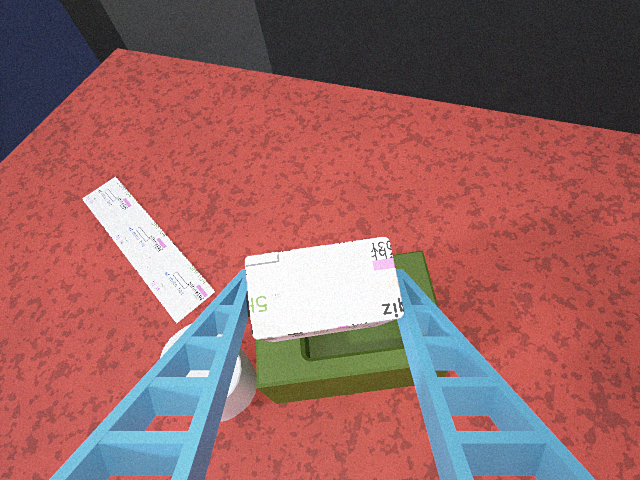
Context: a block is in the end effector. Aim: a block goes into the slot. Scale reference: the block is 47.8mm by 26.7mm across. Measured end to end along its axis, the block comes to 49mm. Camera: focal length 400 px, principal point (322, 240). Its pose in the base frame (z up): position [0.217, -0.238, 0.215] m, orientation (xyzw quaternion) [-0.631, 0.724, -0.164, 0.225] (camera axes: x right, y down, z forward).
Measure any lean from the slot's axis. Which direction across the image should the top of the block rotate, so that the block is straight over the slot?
Left
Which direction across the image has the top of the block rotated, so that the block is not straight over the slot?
Right
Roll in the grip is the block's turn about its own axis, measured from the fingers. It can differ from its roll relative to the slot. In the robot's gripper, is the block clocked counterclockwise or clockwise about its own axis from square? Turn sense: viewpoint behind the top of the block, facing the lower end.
Counterclockwise
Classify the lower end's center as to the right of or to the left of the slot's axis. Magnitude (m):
Left, 0.012 m
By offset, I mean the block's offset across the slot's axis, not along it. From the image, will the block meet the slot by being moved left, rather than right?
No
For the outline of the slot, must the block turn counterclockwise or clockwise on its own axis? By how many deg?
Clockwise, 2°
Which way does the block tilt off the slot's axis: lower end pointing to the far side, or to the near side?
Far side
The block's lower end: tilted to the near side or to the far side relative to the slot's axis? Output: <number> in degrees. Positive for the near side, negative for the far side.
-18
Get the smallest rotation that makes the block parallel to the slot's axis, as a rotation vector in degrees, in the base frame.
[-6, 17, 0]
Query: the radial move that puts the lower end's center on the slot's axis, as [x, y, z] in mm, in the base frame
[-0.3, -12.5, 0.0]
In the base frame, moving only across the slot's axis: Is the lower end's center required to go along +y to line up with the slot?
No
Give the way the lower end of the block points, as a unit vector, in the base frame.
[0.30, 0.10, -0.95]
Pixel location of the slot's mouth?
(353, 321)
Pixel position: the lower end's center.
(321, 302)
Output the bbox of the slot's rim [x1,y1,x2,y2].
[300, 287, 410, 358]
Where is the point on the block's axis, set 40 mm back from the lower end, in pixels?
(322, 290)
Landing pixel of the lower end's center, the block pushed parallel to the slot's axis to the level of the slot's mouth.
(328, 324)
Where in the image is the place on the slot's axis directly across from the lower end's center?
(349, 299)
